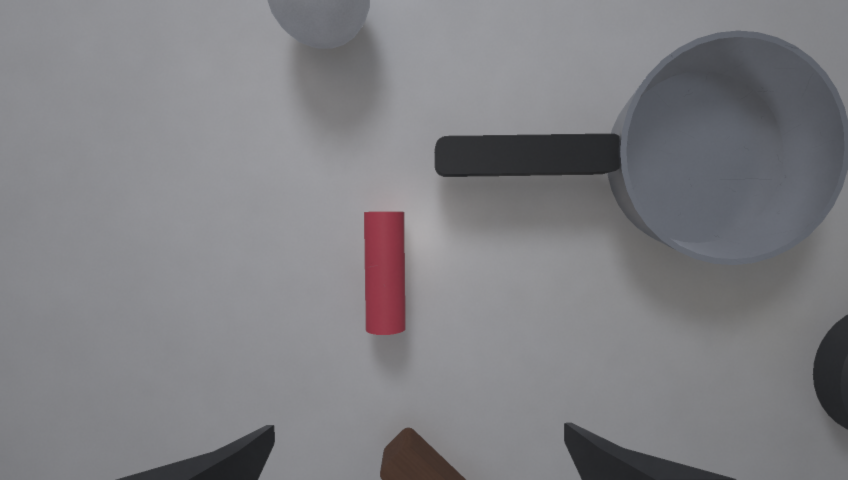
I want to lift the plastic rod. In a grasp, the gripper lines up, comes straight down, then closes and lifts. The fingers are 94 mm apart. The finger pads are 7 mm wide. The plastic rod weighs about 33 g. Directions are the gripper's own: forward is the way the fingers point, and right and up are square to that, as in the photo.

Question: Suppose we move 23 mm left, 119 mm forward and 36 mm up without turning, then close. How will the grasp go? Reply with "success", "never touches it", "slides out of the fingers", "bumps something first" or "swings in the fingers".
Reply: success
